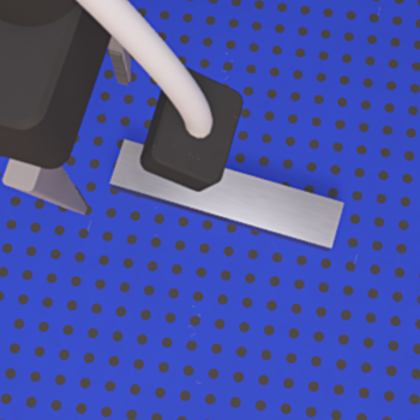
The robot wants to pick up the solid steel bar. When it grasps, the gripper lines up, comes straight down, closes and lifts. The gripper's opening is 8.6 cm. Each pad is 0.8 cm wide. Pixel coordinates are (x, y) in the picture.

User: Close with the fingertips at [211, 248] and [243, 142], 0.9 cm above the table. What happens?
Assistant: It's held firmly, and lifts cleanly.
